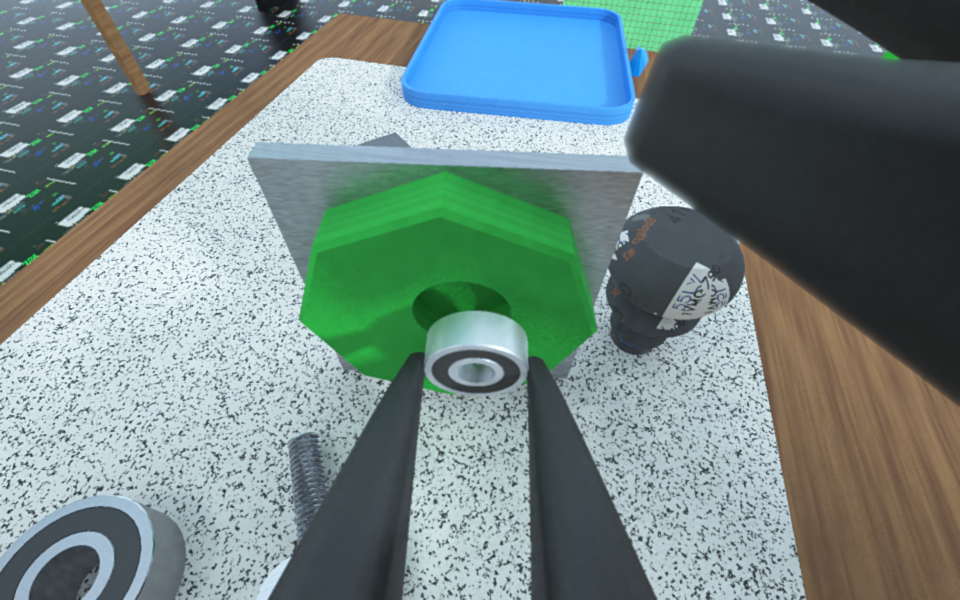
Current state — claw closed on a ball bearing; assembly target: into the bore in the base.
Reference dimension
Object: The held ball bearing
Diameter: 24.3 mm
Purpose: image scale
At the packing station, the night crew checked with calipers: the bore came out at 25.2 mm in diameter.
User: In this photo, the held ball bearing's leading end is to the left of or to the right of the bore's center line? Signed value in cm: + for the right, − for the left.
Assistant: +0.4

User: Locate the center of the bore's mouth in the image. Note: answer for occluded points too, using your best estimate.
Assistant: [461, 314]

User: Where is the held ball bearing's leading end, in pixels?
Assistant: [477, 340]

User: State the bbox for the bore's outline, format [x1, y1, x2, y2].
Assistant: [411, 281, 511, 341]

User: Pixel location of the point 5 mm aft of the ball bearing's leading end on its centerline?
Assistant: [476, 358]

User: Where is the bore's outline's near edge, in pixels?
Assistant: [462, 281]

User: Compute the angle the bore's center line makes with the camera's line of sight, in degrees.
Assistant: 53°

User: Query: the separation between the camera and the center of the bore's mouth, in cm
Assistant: 10.9 cm

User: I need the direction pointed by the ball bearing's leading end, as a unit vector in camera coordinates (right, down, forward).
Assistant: [0.03, -0.78, 0.62]

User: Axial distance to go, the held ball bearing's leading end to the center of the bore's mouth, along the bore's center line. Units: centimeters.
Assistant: 0.7 cm

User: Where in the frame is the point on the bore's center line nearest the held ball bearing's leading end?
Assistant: [460, 338]
